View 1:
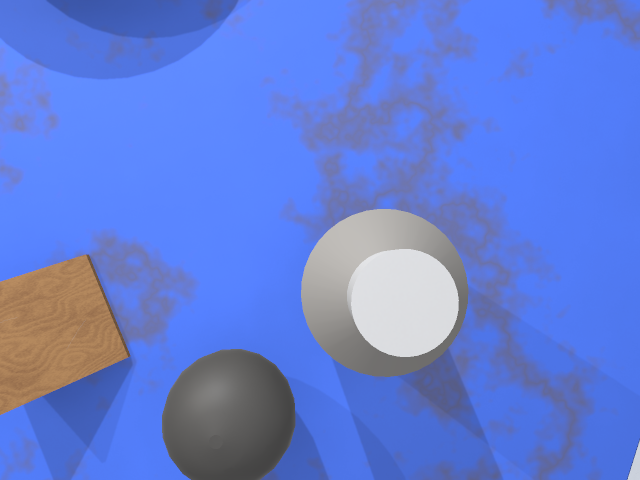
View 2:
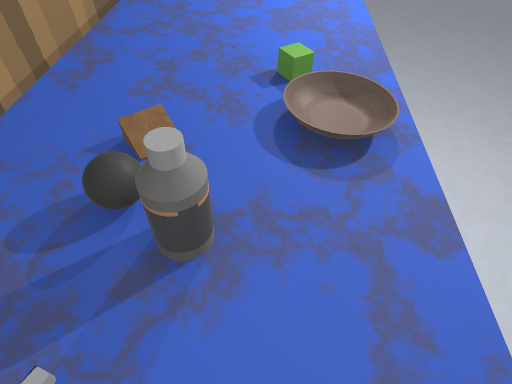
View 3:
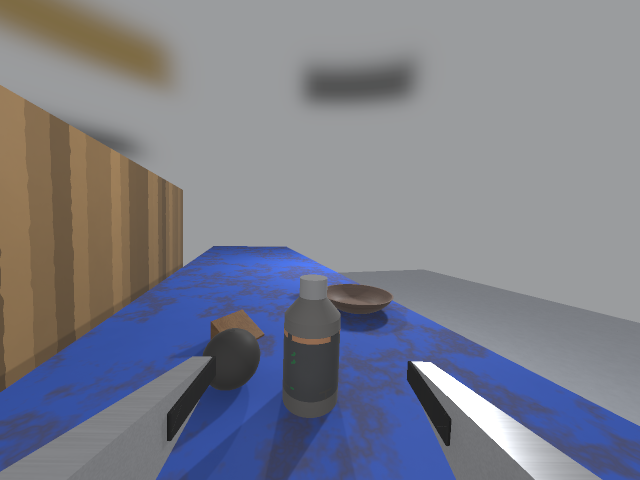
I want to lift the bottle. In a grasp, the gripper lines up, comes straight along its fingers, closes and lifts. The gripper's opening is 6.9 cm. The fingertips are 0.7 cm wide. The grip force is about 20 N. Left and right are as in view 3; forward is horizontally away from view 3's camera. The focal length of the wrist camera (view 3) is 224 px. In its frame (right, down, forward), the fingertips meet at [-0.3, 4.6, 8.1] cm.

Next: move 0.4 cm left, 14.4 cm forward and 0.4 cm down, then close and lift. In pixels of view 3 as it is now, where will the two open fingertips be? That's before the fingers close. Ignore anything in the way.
[279, 281] and [347, 283]

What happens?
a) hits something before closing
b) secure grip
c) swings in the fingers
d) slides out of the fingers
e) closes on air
b

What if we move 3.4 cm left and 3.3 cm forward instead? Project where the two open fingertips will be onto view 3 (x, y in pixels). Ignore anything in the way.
[178, 323] and [314, 326]

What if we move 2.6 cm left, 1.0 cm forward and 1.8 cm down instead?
[164, 391] and [333, 394]

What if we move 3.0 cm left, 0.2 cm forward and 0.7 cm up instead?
[137, 340] and [325, 345]

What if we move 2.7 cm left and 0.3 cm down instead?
[140, 370] and [332, 375]
